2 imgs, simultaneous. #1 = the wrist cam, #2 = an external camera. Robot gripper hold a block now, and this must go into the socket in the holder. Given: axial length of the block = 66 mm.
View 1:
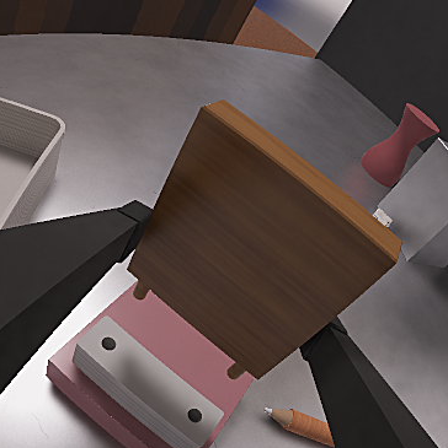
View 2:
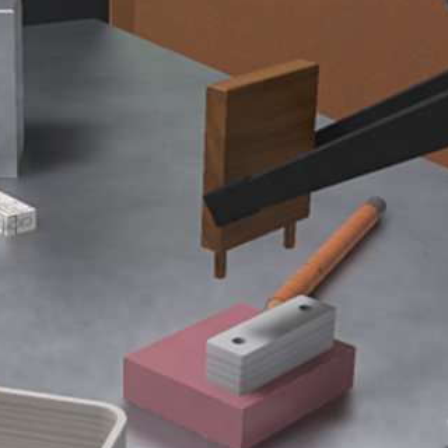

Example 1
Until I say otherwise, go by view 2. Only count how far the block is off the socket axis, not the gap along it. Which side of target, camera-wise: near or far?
Far.

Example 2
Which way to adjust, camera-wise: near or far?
Near.

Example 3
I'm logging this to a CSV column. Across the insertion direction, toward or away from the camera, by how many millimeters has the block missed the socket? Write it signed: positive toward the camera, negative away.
-4.5

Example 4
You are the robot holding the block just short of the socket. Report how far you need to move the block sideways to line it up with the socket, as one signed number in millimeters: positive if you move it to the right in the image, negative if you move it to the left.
+7.2 mm

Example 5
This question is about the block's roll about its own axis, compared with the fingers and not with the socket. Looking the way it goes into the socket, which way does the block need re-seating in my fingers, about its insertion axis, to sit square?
Counterclockwise
